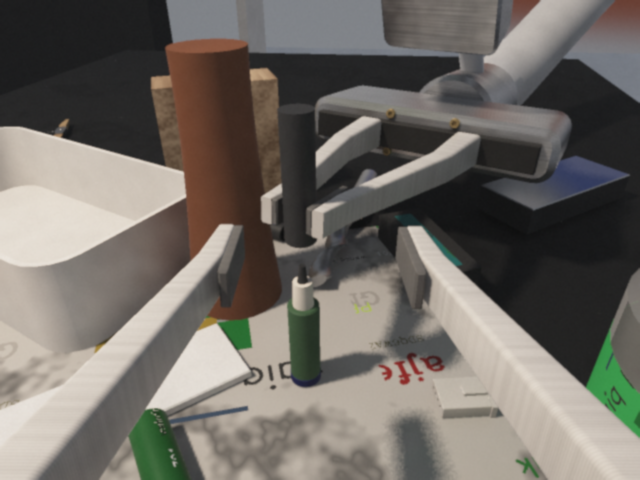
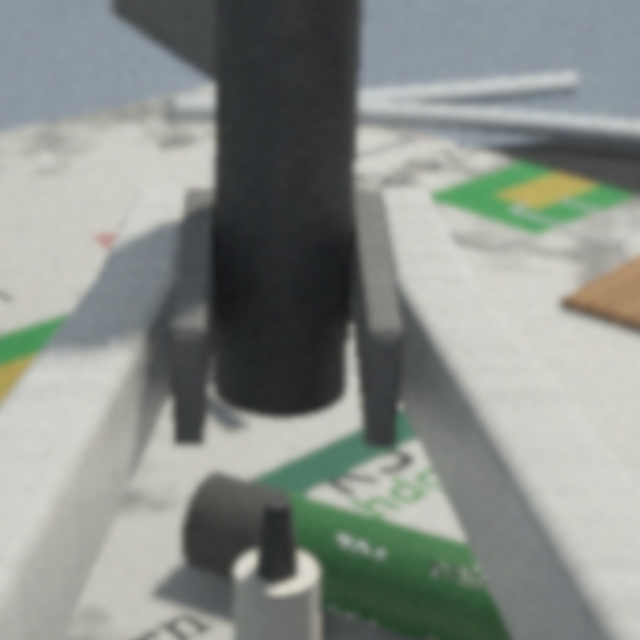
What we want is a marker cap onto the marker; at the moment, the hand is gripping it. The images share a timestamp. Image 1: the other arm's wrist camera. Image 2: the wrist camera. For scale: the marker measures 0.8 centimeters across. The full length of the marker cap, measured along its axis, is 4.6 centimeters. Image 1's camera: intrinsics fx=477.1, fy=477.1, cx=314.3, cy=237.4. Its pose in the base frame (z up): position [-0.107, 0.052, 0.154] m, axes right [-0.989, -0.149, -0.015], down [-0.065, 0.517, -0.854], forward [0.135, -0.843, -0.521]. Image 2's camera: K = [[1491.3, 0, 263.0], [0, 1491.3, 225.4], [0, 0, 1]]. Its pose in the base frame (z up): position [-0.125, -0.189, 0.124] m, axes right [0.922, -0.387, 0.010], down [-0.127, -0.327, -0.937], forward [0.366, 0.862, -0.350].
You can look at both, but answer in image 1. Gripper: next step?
It's lined up and straight, so push it straight on.
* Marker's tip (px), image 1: (301, 265)
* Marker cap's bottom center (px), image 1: (301, 240)
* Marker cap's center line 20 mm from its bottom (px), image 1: (299, 187)
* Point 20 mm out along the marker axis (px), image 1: (300, 216)
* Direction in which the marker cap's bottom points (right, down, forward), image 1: [0.02, 0.86, 0.51]
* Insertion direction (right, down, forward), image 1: [0.02, 0.85, 0.52]
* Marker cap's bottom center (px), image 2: (279, 388)
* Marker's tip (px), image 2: (278, 500)
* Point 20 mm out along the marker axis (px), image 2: (281, 286)
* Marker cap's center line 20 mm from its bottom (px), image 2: (285, 161)
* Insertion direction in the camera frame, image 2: [-0.01, 0.94, 0.35]
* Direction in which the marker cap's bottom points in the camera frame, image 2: [-0.02, 0.93, 0.36]
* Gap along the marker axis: 10.7 mm
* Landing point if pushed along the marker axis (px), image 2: (278, 500)
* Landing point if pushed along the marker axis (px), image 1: (301, 265)

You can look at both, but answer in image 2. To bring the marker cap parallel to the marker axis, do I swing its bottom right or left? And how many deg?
0°
